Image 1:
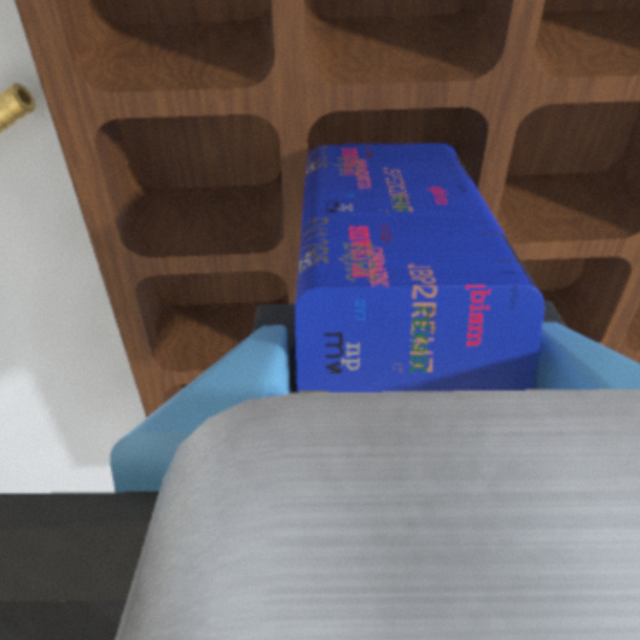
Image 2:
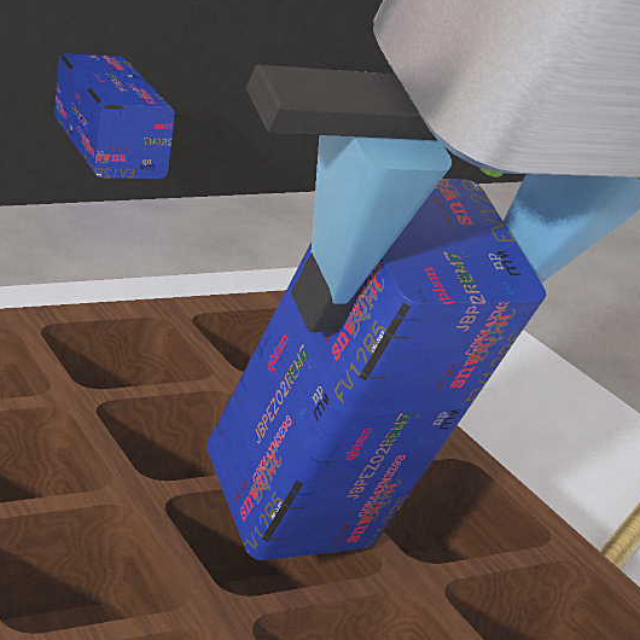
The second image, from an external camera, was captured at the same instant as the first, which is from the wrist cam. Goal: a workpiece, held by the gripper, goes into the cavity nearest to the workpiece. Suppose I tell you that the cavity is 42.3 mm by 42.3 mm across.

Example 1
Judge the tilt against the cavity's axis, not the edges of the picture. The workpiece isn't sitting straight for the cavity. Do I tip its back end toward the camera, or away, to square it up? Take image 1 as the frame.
Away
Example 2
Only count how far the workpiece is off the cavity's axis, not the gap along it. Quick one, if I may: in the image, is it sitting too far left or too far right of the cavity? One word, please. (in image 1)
left
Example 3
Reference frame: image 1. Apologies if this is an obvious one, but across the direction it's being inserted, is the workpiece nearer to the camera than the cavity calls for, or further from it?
further
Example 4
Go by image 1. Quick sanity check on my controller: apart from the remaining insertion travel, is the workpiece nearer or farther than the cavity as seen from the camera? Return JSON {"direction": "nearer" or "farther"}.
{"direction": "farther"}
